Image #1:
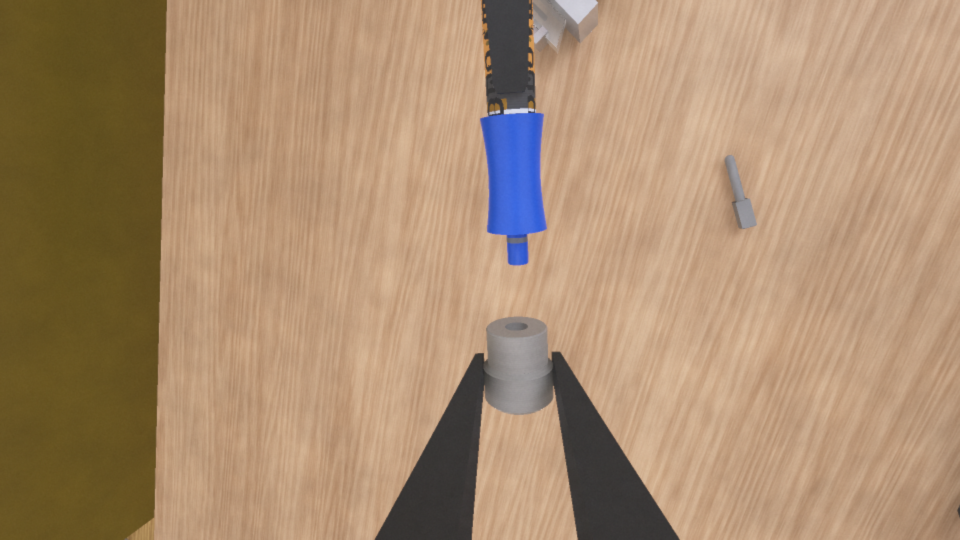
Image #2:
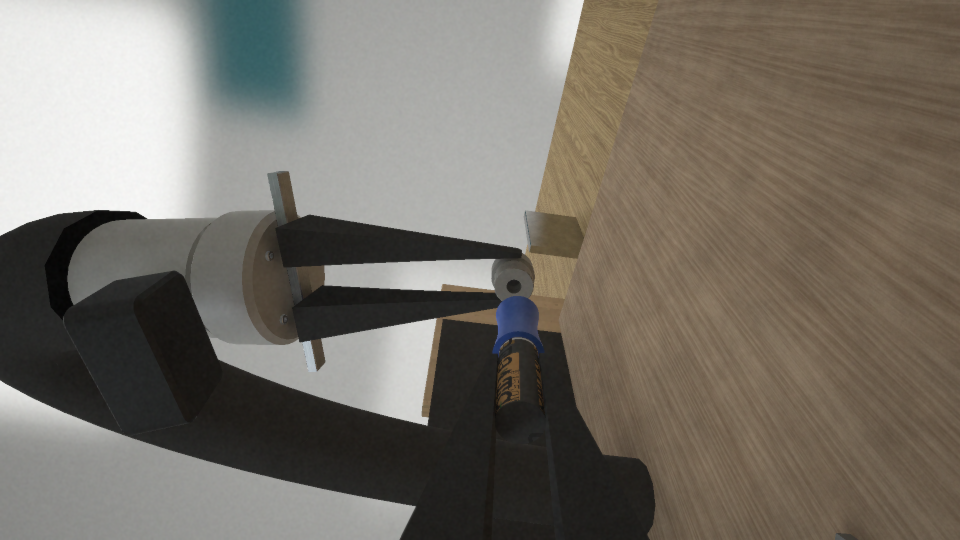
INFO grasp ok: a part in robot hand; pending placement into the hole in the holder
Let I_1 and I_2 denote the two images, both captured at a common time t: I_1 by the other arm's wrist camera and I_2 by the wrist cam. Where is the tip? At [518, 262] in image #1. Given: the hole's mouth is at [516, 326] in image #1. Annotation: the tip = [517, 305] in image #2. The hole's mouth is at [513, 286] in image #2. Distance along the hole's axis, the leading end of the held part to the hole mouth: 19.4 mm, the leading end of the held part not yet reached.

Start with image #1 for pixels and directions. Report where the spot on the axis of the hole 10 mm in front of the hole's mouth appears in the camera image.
[515, 294]
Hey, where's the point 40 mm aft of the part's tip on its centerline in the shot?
[511, 118]
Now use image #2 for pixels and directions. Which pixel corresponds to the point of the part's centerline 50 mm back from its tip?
[518, 370]
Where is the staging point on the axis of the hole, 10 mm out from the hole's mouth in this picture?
[514, 294]
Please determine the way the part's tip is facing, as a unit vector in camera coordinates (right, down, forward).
[0.07, -0.31, 0.95]
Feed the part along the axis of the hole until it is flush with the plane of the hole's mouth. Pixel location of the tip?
[515, 288]
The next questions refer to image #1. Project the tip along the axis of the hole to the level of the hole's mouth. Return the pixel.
[520, 325]
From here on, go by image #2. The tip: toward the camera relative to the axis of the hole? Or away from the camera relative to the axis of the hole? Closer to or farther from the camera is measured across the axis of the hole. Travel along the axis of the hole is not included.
away
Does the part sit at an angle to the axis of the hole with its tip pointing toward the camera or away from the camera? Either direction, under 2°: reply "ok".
ok
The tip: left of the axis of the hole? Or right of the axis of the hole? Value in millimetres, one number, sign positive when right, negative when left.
1
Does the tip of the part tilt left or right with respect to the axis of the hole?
right
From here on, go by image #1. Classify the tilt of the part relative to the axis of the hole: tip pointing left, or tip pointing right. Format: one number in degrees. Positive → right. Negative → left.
0.6
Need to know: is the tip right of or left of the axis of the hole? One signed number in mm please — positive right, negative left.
1
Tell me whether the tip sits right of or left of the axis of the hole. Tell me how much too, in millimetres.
right, 1 mm
